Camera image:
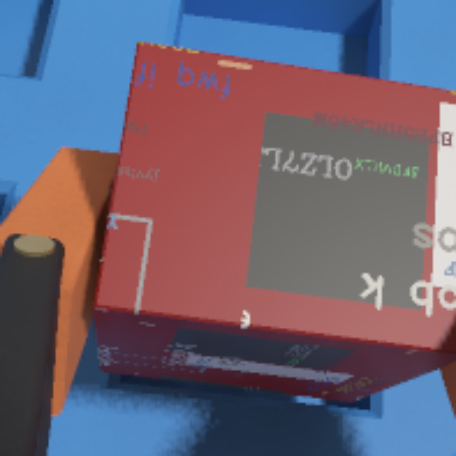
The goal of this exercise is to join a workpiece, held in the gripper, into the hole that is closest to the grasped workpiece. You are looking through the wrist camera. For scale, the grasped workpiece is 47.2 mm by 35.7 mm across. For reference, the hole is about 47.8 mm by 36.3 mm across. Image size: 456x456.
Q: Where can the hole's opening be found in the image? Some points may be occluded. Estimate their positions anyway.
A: (254, 302)

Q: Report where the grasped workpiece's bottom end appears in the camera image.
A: (238, 292)

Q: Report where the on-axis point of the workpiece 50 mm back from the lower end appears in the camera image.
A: (277, 228)

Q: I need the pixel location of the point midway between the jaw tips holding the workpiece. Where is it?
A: (271, 222)

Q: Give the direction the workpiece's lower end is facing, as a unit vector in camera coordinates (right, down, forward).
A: [-0.14, 0.33, 0.93]

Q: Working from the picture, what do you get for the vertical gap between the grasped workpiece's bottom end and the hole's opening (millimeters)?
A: 4.7 mm

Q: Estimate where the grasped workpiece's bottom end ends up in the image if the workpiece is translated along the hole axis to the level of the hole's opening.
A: (236, 301)

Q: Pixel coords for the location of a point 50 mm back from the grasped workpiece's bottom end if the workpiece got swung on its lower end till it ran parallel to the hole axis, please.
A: (263, 169)

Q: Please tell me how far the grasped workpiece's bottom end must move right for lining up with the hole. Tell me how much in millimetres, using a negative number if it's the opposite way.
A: +3.6

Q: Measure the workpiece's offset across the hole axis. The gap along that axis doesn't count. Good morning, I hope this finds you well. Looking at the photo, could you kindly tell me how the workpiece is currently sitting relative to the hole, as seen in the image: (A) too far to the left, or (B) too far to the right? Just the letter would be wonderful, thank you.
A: A

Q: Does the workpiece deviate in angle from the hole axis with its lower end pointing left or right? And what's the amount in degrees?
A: left, 5°

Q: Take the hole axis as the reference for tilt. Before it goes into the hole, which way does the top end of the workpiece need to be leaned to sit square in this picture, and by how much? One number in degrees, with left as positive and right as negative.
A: 5°

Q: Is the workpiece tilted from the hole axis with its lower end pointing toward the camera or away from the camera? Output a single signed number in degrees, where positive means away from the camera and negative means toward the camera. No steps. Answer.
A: +10

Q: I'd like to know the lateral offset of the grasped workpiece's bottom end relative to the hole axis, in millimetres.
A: 3.7 mm
